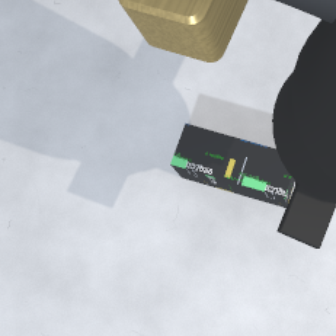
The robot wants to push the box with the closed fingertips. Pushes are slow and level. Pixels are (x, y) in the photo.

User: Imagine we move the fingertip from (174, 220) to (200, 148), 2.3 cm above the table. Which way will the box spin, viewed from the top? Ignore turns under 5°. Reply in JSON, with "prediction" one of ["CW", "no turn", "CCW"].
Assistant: {"prediction": "CW"}

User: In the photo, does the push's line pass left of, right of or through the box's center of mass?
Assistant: Left of it
